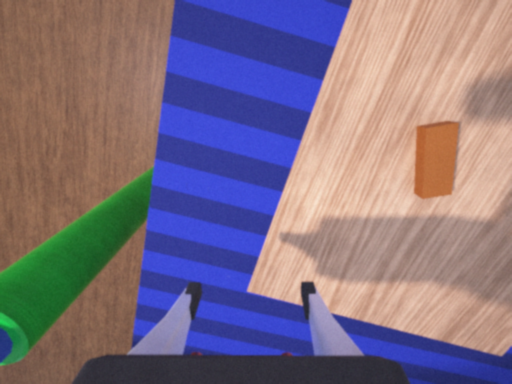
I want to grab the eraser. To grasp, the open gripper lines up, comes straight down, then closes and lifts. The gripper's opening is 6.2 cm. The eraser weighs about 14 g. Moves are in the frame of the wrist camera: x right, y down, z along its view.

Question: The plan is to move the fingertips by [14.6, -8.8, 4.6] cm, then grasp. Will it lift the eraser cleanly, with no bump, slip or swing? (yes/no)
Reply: yes

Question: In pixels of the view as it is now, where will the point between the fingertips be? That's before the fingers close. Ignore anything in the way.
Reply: [433, 156]

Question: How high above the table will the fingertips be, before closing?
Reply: 0.5 cm
